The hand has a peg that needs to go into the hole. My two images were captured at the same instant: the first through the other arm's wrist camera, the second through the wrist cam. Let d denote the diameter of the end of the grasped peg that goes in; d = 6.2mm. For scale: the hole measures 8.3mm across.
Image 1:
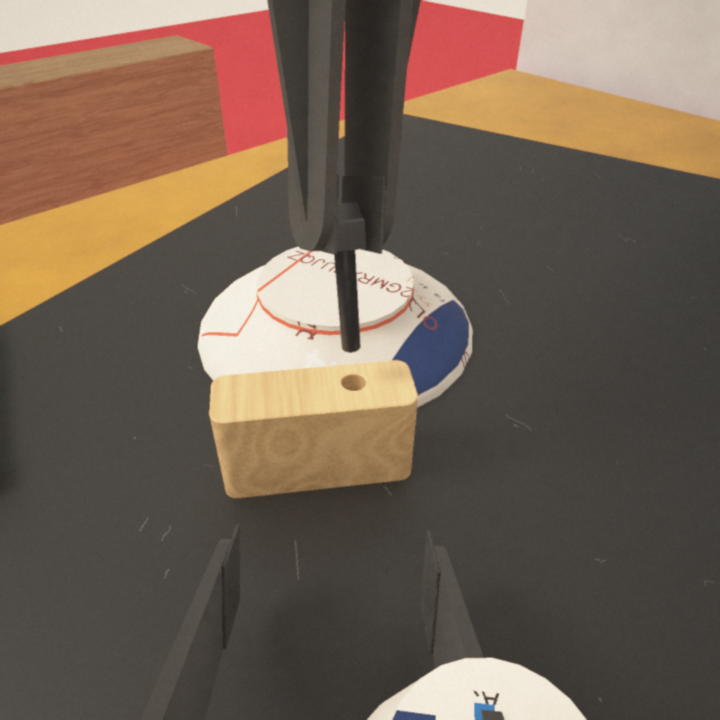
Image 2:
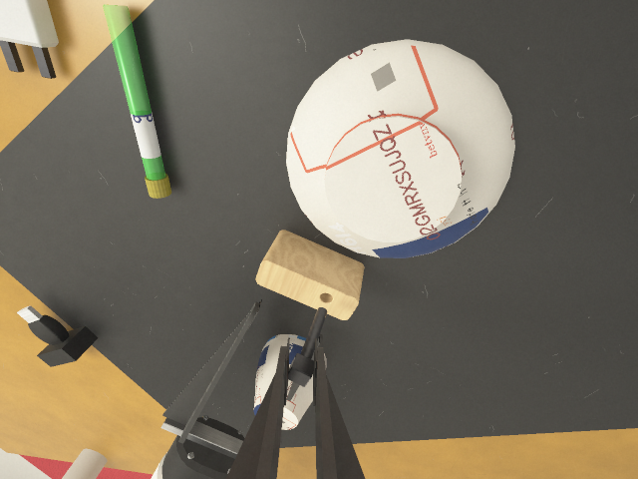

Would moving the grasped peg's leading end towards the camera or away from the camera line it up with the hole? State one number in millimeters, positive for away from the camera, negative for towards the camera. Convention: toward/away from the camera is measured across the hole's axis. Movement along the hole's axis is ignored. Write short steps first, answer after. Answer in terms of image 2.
Image 2: tip at (322, 311), hole at (326, 298)
Image 1: tip at (351, 346), hole at (353, 381)
Let g be the gap along the axis, d the offset away from image 2's camera, and s the offset to the right in image 2
s ≈ -0.3 mm
In image 2 it looks 7.9 mm out along the axis: 0.7 g + 0.72 d = 7.9
In image 1 it looks 11.2 mm out along the axis: 0.74 g - 0.64 d + 0.2 s = 11.2
Solving: g = 13.4 mm, d = -2.1 mm
Answer: +2.1

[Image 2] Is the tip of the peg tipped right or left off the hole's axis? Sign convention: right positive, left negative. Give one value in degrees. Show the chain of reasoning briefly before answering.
Tip at (322, 311)
30 mm back along its center line: (308, 350)
If it were straight, that would be at (310, 351)
The difference has a component of 3.1 px left
At about 1.91 px/mm, that's 3.1 / 1.91 = 1.6 mm
Its tail end leans asin(1.6 / 30) = 3° that way, so its tip points right
Answer: +3
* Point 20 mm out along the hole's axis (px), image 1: (353, 333)
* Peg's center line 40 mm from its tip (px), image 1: (343, 234)
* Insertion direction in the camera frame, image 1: [-0.01, 0.77, 0.64]
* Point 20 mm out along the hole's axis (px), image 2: (319, 321)
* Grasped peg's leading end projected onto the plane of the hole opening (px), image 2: (326, 296)
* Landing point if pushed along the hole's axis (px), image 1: (351, 378)

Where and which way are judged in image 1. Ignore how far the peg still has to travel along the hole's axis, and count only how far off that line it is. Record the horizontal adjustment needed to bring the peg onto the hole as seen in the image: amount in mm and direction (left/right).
0.9 mm right
